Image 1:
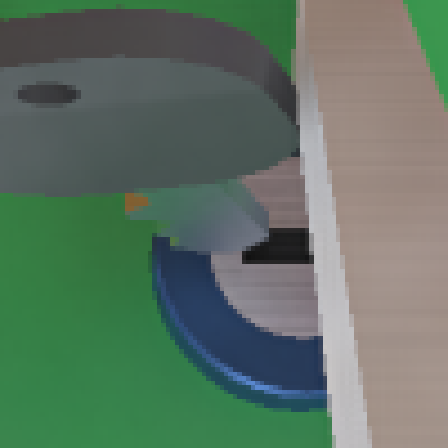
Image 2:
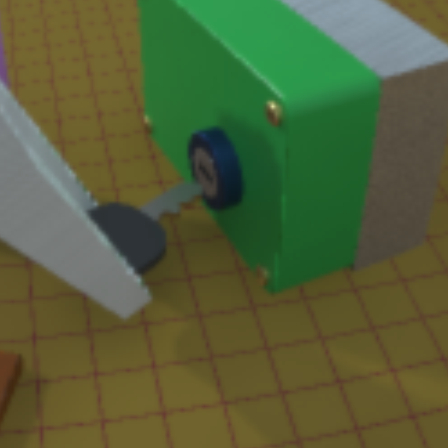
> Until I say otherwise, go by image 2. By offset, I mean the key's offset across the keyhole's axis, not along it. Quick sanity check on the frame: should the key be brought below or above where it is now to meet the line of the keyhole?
Above
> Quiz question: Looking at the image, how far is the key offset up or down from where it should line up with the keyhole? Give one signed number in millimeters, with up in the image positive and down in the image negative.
-3.4 mm
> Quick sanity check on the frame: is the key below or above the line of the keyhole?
Below
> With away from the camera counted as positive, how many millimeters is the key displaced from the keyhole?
-5.1 mm
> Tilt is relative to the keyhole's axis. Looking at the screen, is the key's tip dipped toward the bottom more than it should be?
No
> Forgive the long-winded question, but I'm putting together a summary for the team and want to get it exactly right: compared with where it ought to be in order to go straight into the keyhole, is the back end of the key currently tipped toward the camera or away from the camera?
Toward
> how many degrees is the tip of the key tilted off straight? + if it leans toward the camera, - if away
-14.4°
